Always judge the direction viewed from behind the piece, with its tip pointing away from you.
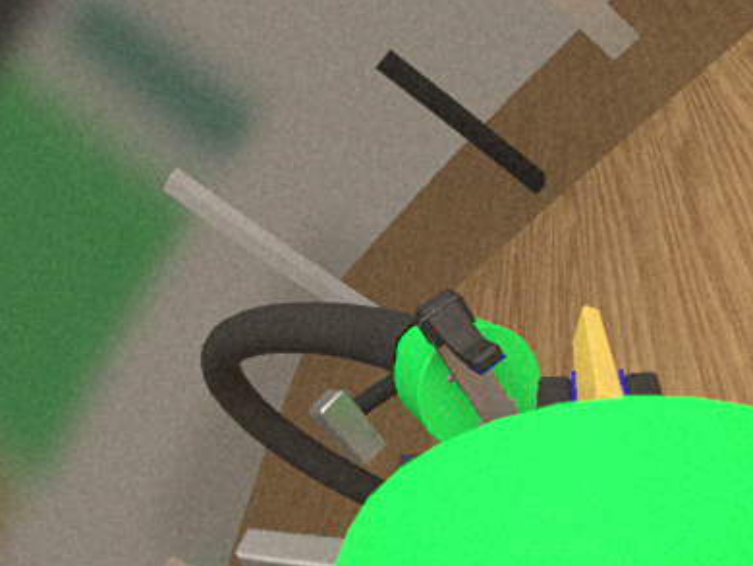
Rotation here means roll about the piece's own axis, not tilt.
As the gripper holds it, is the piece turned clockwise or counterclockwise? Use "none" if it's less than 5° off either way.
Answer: Clockwise
